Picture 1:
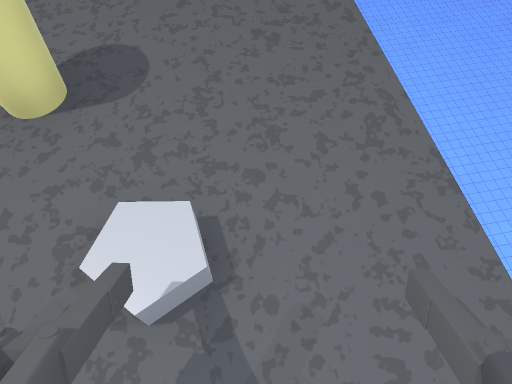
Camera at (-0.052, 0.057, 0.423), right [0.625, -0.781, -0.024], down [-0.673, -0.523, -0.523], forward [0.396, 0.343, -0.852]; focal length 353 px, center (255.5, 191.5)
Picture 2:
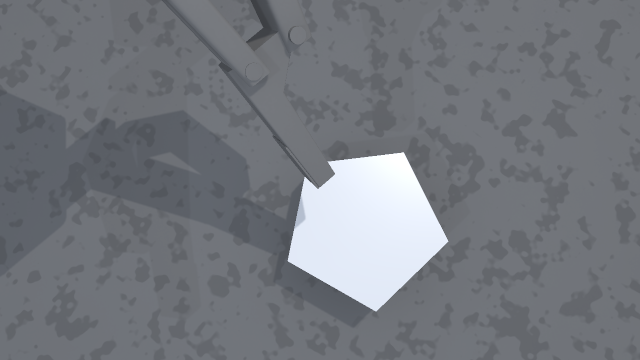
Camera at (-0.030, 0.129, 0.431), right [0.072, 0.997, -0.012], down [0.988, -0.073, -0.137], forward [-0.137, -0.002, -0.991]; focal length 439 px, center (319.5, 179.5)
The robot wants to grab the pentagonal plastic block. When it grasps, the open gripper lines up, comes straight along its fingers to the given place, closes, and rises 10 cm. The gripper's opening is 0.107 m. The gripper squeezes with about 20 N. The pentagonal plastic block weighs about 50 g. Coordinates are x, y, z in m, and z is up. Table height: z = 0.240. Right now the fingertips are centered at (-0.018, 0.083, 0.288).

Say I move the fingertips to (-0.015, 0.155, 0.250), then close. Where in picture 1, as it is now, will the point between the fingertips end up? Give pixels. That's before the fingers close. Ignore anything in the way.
(166, 218)

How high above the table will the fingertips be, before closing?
0.010 m

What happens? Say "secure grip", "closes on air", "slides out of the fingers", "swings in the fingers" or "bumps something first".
secure grip
